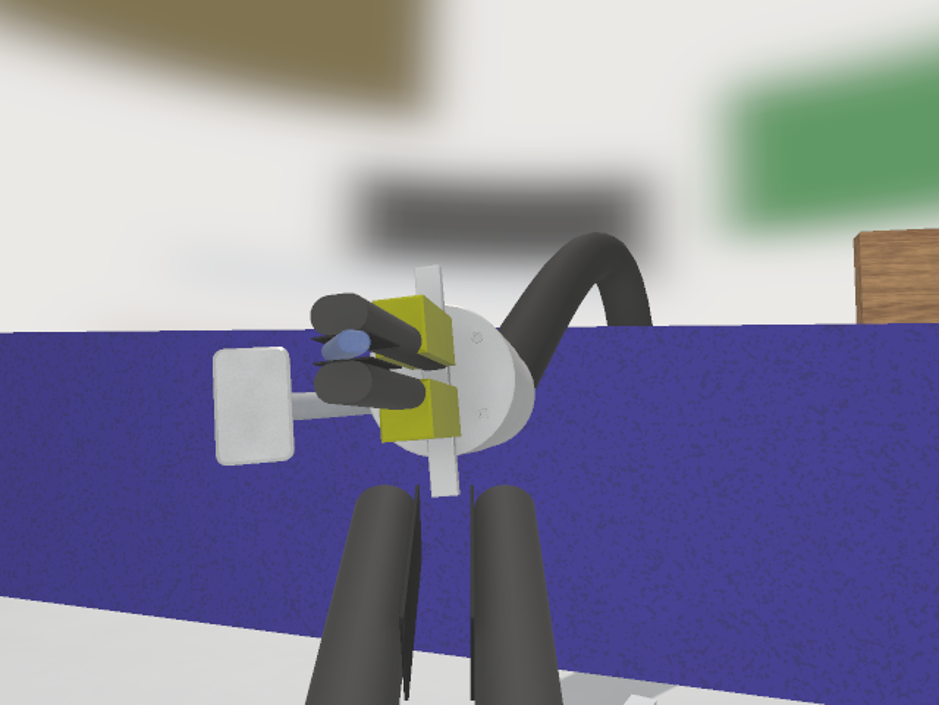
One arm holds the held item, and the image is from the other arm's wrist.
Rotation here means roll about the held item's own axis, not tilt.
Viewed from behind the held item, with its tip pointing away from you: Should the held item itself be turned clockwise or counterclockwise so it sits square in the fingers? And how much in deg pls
Clockwise, 6°

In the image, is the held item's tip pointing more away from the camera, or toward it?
Toward

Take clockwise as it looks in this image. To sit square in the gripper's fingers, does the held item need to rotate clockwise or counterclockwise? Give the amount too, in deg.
Counterclockwise, 6°
